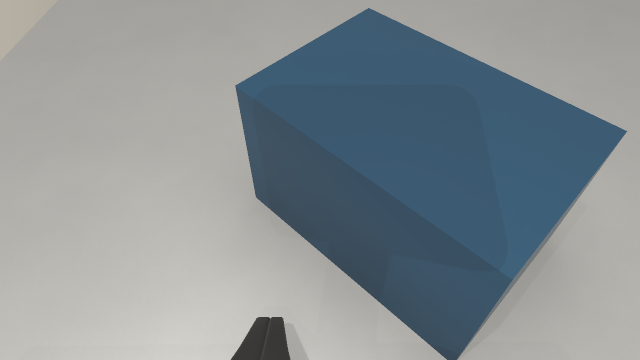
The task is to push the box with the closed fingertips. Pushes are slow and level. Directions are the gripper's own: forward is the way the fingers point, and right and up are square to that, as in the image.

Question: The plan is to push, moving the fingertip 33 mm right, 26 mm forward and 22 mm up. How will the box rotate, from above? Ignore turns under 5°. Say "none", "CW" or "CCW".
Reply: none
